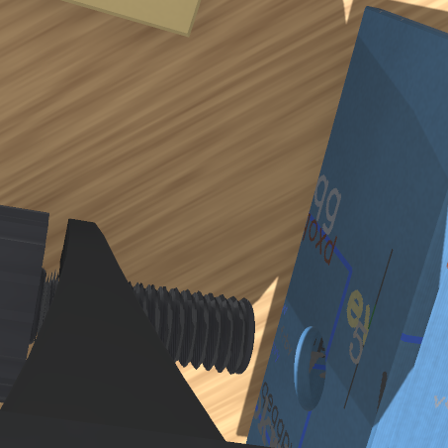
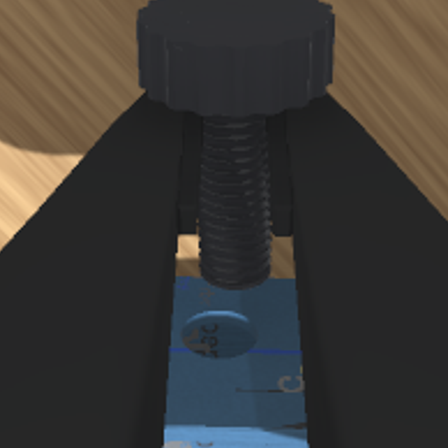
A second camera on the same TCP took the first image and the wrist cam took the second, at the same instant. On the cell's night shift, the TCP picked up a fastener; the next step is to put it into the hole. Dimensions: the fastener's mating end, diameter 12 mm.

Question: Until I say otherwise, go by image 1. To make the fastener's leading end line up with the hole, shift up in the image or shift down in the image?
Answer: Down
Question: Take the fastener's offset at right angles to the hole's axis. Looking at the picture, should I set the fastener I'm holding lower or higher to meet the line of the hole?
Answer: lower
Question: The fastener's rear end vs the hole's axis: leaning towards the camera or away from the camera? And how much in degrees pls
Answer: Away, 1.4 deg
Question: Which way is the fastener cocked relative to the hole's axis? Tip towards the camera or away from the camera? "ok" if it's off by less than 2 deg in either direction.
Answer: ok
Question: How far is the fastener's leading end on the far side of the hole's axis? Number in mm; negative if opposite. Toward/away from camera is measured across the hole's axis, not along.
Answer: 1
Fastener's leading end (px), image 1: (244, 336)
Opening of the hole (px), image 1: (309, 367)
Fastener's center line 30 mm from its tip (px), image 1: (58, 308)
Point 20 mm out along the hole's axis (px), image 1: (187, 351)
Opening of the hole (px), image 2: (219, 334)
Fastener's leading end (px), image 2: (235, 271)
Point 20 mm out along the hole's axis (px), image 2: (218, 231)
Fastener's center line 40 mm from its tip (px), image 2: (234, 39)
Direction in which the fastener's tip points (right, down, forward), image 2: [0.04, 0.90, 0.43]
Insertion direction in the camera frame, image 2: [0.03, 0.89, 0.45]
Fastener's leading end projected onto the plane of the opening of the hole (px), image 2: (234, 326)
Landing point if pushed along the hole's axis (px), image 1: (309, 345)
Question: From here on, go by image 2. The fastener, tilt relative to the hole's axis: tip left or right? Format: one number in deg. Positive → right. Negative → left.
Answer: 0.3
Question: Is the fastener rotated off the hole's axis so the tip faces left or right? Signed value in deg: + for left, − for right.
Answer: -0.3
